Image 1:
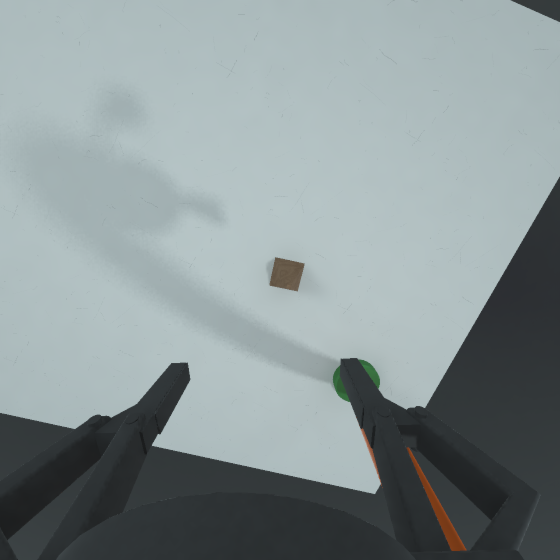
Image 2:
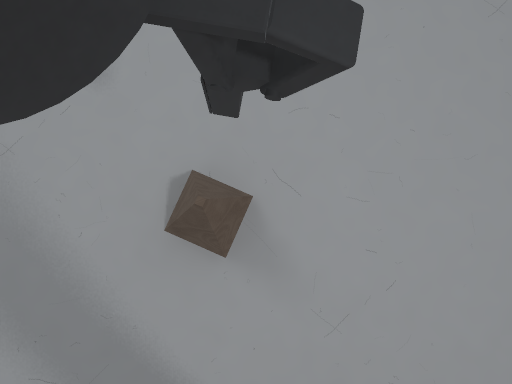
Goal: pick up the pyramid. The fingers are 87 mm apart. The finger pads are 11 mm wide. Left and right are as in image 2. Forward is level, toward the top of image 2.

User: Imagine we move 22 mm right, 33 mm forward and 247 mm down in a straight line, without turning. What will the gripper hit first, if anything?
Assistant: Nothing
